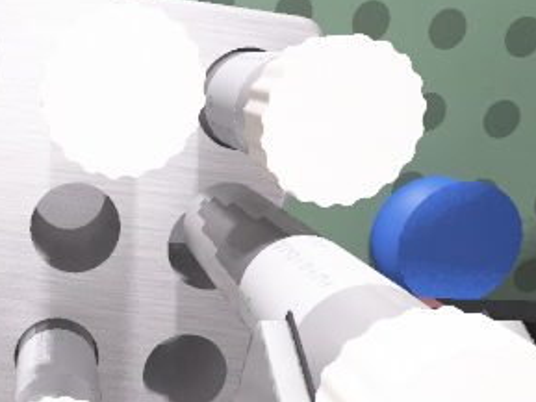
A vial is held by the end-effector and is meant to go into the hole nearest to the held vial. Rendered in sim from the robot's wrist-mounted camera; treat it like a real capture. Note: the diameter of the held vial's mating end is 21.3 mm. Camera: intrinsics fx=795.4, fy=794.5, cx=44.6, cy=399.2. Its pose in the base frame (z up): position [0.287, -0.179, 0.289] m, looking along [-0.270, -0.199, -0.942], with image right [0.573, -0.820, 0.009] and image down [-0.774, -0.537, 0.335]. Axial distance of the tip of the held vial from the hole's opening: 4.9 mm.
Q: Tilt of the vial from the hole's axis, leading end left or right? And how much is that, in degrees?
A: 0°

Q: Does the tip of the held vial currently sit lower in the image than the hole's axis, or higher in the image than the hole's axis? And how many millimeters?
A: Higher, 7 mm

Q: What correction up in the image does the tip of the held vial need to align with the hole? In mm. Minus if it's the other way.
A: -7

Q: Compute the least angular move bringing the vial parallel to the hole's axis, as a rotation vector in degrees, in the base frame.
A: [0, 0, 0]

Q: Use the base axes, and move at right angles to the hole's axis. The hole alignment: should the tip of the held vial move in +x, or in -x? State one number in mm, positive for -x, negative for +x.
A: 6

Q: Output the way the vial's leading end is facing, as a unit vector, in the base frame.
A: [0.06, 0.03, -1.00]

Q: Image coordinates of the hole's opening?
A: (212, 246)

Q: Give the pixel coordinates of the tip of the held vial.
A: (224, 224)

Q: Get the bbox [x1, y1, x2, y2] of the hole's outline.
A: [167, 200, 257, 289]

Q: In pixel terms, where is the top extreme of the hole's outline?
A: (216, 200)

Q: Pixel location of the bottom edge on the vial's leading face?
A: (221, 261)

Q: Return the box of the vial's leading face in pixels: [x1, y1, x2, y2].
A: [187, 185, 262, 261]

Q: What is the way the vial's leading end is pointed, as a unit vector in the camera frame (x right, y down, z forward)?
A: [0.00, -0.40, 0.92]

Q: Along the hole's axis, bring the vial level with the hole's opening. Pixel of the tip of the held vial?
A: (221, 220)

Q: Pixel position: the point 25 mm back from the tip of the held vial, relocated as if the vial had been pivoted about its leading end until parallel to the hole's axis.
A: (248, 246)
